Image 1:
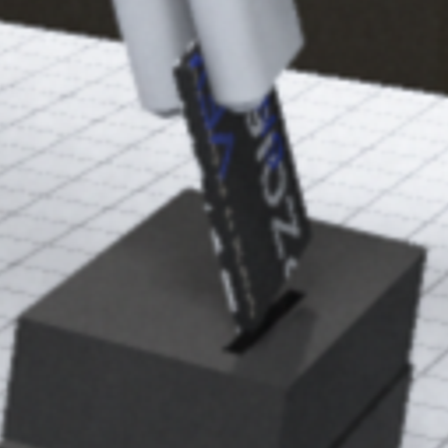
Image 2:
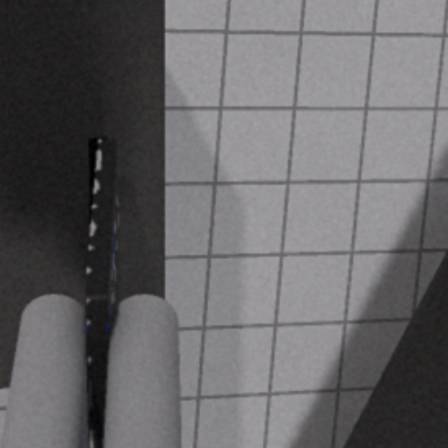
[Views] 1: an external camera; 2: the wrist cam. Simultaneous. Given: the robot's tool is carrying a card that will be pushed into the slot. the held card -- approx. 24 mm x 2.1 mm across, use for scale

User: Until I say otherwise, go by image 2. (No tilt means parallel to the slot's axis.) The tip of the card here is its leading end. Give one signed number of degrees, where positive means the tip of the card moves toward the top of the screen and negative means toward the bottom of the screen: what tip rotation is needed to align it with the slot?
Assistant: -10

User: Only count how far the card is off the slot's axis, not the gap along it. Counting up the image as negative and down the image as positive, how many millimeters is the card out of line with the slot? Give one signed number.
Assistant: -1.8 mm

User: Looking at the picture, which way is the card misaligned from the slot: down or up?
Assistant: Up

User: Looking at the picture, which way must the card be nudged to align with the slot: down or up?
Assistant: Down

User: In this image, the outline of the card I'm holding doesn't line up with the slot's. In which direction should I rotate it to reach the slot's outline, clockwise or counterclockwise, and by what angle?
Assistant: Clockwise, 2°.

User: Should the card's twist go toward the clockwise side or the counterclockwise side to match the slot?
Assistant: clockwise

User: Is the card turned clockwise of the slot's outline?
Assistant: No.

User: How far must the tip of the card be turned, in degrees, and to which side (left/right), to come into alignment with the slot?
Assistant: 18 degrees, left

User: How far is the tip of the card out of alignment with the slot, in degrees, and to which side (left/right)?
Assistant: 18 degrees, right

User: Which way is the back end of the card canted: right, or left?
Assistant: It's canted left.
